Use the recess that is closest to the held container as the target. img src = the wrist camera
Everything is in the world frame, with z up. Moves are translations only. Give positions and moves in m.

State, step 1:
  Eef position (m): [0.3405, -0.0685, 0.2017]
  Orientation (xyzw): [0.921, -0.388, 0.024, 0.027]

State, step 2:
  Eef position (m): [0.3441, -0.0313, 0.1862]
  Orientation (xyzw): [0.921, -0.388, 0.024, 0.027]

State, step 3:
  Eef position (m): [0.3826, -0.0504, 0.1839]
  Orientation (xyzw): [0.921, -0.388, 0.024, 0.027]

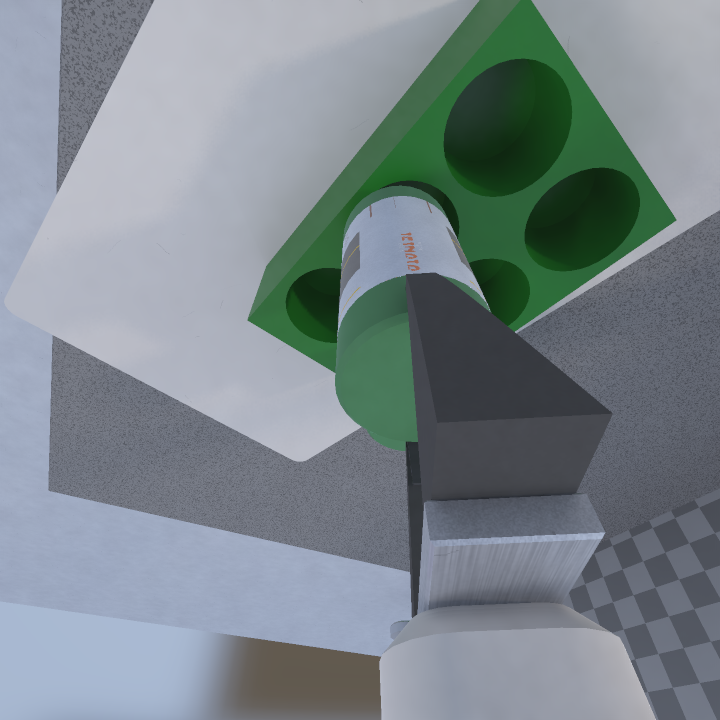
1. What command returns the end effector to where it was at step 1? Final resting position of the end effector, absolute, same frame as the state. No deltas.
[0.3405, -0.0685, 0.2017]

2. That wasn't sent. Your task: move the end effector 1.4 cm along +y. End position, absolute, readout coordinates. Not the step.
[0.3826, -0.0364, 0.1839]

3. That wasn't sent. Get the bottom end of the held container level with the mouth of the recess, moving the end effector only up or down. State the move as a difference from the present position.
[0.0000, 0.0000, -0.0088]
